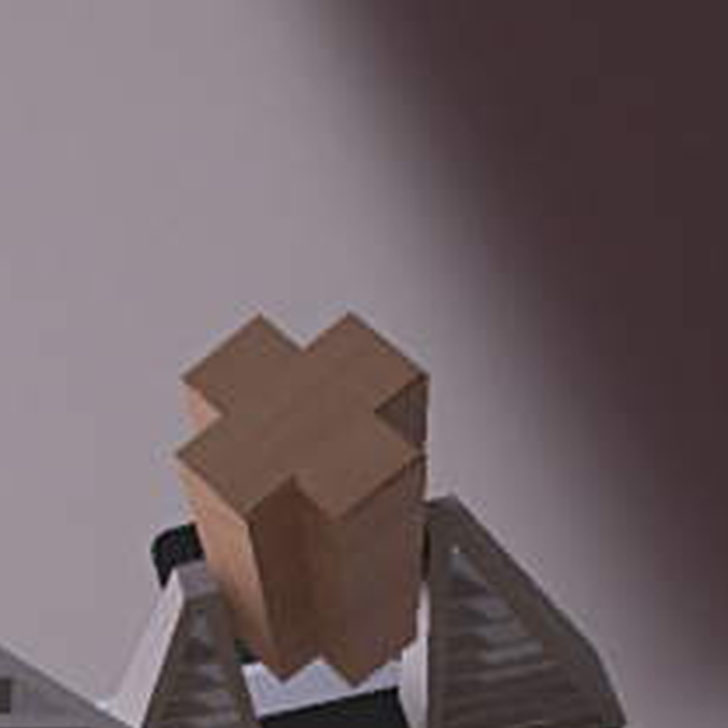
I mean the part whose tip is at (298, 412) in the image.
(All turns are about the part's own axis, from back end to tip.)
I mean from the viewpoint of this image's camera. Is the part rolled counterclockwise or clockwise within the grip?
counterclockwise
